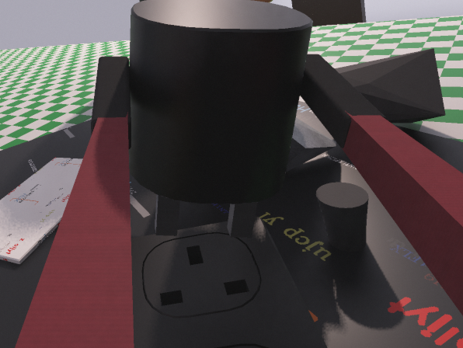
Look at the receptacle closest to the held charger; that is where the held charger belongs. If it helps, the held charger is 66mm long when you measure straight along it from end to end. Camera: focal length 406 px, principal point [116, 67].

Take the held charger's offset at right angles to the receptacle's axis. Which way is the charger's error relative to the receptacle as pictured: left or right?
Right

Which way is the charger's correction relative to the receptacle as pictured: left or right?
Left

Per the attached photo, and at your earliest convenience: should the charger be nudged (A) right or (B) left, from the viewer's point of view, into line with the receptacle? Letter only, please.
B

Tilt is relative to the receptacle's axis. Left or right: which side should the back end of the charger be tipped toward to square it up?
Left

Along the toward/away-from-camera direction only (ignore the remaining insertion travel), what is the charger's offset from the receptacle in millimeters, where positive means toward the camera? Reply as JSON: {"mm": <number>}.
{"mm": 6}

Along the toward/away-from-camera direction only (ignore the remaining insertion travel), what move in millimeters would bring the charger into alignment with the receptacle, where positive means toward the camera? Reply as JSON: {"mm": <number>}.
{"mm": -6}
